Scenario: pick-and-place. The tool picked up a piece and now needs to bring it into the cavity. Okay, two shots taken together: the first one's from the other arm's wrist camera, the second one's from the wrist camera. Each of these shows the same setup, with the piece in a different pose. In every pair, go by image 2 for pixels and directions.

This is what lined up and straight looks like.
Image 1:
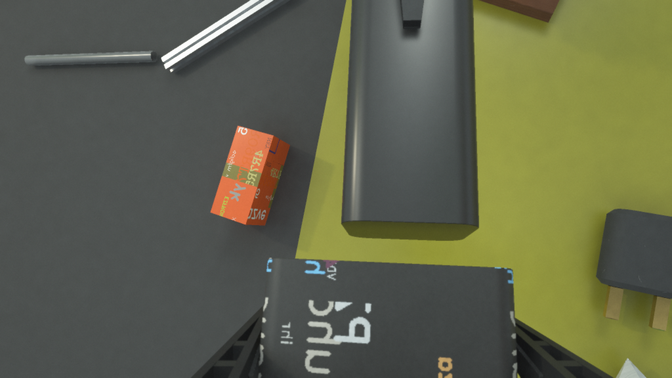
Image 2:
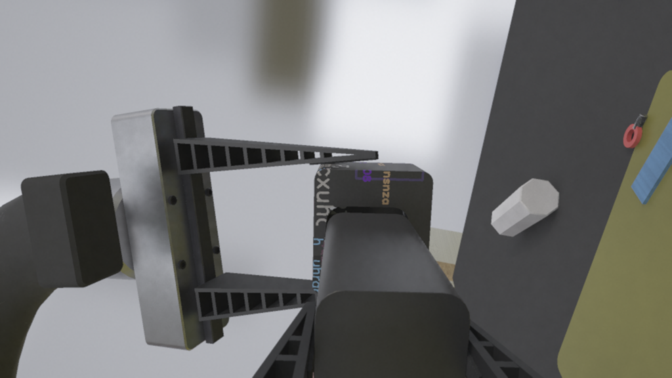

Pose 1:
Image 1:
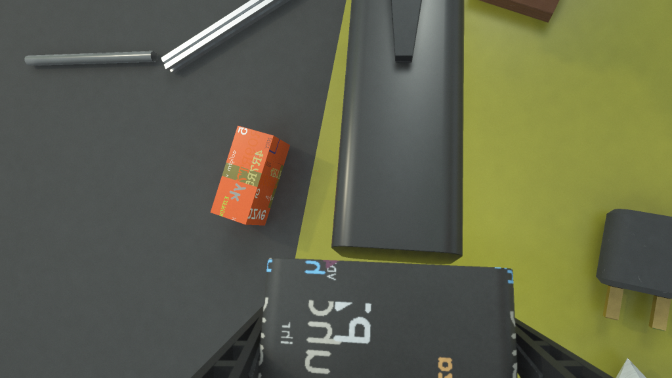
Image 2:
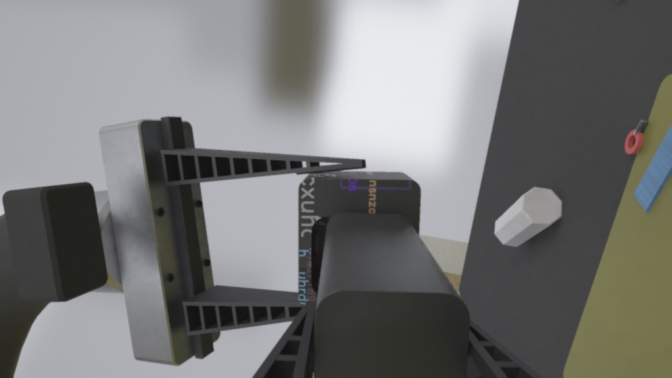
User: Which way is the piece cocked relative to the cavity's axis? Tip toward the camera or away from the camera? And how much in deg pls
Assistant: toward, 1.6°

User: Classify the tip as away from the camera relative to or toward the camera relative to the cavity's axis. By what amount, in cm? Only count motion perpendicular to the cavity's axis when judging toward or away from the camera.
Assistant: toward, 0.22 cm

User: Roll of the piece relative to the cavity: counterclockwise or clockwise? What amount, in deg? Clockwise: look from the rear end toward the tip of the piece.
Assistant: clockwise, 0.7°

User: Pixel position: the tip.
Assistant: (368, 254)

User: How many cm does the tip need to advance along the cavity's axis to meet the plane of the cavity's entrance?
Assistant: 0.37 cm

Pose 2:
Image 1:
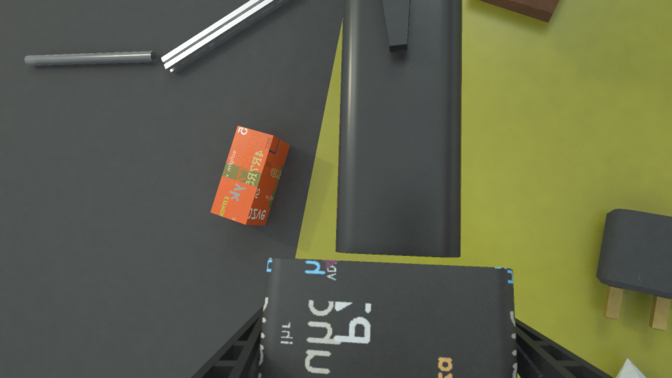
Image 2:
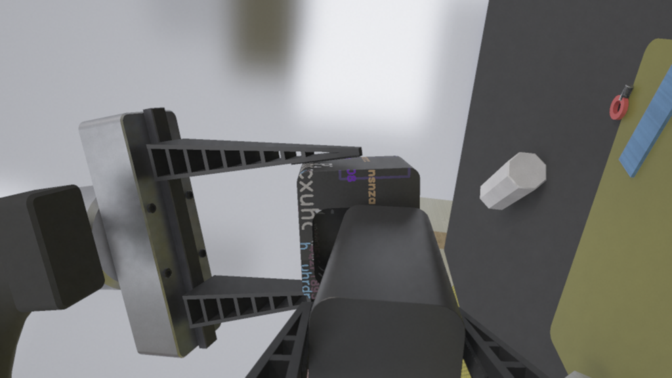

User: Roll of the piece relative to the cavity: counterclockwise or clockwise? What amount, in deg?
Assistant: clockwise, 3.3°

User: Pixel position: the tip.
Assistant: (385, 247)

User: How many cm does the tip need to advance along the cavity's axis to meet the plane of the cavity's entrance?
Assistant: 0.54 cm

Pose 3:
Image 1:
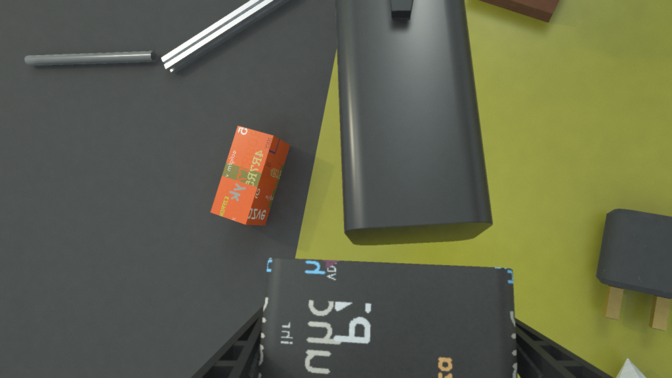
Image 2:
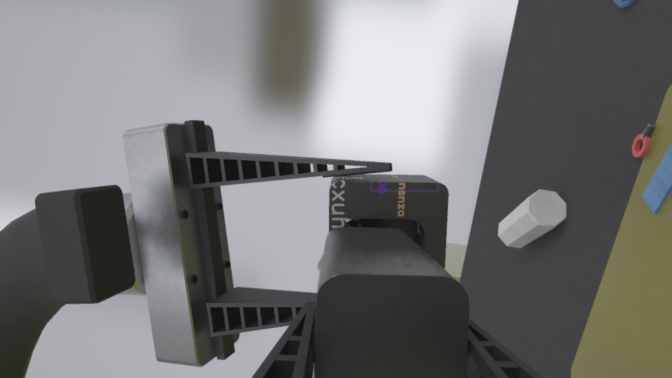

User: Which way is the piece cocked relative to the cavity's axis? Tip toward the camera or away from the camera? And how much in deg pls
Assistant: away, 4.7°

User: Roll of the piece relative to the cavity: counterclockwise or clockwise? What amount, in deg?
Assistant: clockwise, 0.6°

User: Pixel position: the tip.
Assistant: (366, 269)

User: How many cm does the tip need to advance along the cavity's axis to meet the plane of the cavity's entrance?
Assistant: 0.80 cm

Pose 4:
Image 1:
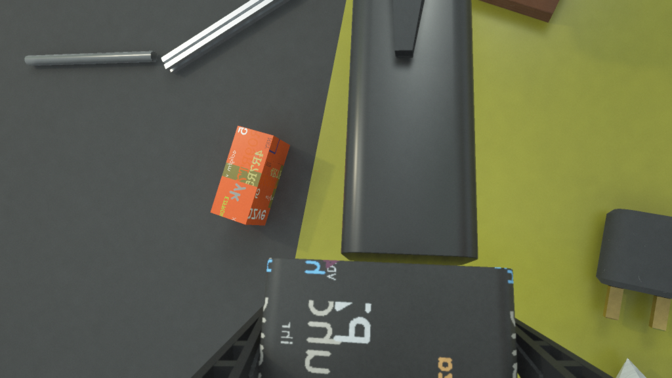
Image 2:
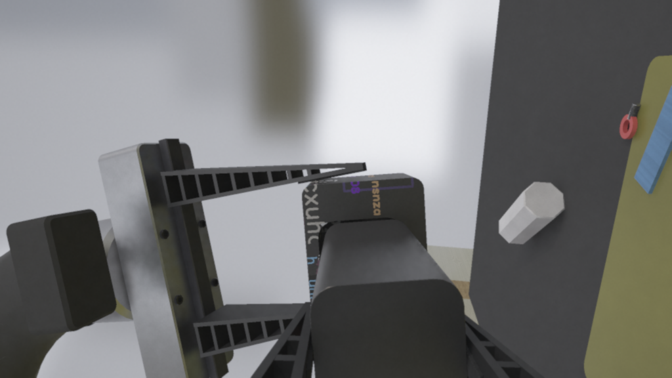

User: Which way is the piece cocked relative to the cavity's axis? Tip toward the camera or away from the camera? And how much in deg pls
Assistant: 0.0°

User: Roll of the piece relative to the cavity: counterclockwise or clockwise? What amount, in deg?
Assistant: counterclockwise, 0.1°

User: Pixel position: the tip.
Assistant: (368, 262)

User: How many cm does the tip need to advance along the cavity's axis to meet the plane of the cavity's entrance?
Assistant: 0.26 cm

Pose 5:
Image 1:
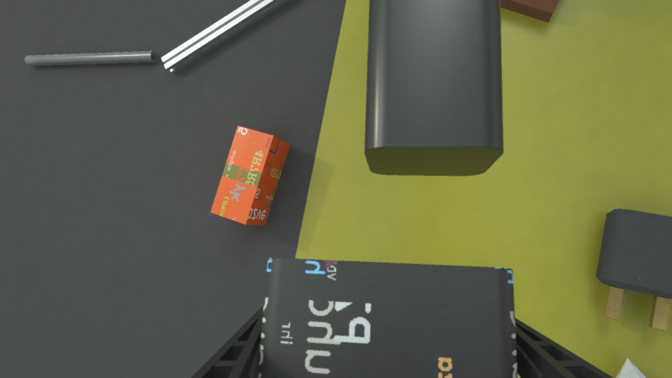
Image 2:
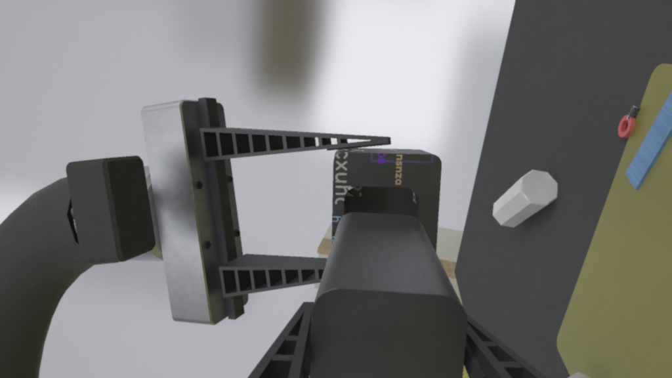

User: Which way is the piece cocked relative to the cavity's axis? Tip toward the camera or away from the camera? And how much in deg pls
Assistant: away, 1.3°

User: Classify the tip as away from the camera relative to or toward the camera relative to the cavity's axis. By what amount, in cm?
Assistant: away, 0.41 cm

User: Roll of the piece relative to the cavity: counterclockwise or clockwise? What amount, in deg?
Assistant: clockwise, 1.1°

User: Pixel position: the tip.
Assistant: (378, 254)

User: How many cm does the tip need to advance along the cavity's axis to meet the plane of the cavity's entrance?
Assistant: 2.82 cm
